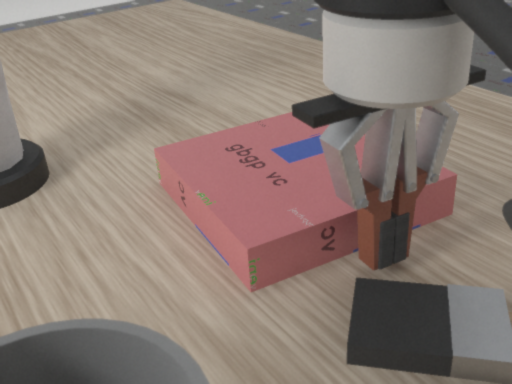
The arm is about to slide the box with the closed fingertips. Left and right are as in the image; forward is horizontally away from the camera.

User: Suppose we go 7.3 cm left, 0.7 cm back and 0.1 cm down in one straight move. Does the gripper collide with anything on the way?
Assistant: Yes
